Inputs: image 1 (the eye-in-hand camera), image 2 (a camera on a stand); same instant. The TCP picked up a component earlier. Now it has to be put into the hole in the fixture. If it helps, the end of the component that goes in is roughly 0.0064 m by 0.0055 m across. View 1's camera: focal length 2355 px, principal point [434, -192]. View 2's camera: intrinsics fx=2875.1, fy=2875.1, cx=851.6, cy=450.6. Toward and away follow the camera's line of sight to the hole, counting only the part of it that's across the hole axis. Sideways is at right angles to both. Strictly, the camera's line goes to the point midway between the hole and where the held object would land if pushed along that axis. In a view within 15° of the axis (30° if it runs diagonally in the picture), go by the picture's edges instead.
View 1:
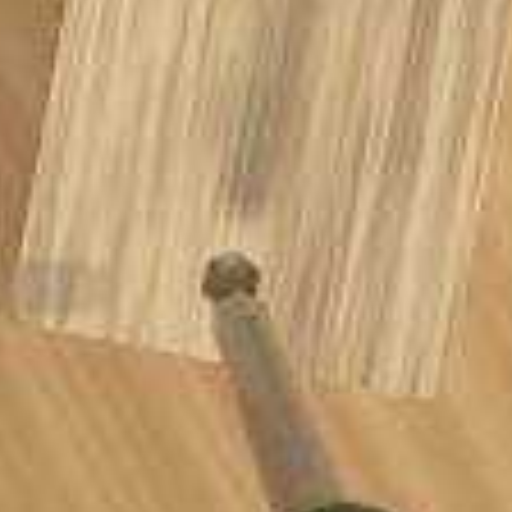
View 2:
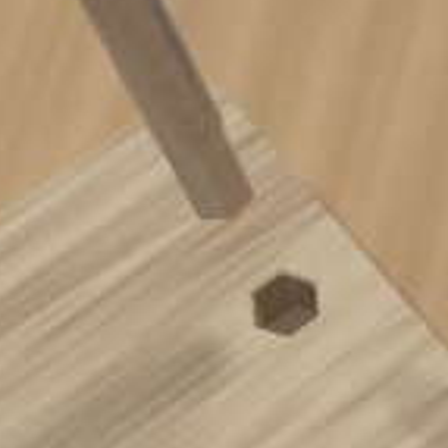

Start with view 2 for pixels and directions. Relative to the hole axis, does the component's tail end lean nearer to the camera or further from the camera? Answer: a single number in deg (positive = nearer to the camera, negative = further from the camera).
-11
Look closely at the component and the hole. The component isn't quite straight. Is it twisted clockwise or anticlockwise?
anticlockwise
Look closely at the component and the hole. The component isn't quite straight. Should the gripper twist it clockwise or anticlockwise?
clockwise
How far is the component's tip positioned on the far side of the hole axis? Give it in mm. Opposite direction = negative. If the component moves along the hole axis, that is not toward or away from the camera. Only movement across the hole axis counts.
3
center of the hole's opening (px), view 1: [229, 281]
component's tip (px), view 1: [238, 317]
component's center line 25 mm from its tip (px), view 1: [263, 384]
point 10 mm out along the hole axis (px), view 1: [219, 300]
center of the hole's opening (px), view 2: [284, 303]
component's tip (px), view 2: [224, 197]
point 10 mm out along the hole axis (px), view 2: [265, 257]
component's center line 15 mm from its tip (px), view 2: [171, 96]
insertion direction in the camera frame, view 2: [0.00, 0.40, 0.92]
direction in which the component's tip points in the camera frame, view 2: [0.13, 0.53, 0.84]
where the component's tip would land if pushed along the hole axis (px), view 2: [262, 287]
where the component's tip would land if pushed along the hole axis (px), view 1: [255, 281]
